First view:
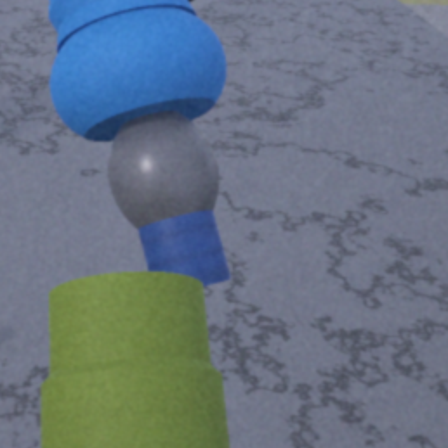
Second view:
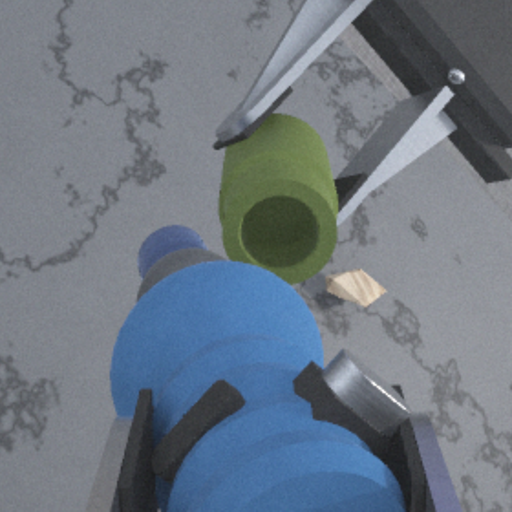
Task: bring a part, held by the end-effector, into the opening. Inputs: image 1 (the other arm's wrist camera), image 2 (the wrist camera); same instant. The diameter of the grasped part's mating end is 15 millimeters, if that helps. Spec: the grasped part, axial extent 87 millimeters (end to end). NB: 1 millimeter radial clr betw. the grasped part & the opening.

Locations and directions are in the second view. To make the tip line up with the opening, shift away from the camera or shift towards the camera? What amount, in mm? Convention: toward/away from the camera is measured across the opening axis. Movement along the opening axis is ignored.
5.4 mm towards
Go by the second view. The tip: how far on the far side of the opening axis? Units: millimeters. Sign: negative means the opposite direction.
5.4
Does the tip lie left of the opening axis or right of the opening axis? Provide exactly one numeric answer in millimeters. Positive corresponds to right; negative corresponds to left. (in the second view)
-22.9
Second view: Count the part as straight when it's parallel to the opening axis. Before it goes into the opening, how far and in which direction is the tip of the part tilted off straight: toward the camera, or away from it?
2° away from the camera
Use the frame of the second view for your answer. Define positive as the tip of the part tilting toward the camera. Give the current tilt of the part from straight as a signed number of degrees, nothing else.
-2
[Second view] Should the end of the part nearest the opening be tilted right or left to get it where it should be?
right
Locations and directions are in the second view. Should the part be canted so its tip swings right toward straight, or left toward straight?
Right
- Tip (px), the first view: (193, 289)
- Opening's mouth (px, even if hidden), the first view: (126, 292)
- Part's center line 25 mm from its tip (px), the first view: (160, 163)
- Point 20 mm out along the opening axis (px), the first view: (119, 179)
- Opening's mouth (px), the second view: (279, 233)
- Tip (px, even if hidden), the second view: (171, 256)
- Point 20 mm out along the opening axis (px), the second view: (281, 276)
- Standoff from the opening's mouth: 4.7 mm
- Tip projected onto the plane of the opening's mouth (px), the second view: (173, 246)
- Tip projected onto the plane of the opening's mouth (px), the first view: (195, 313)
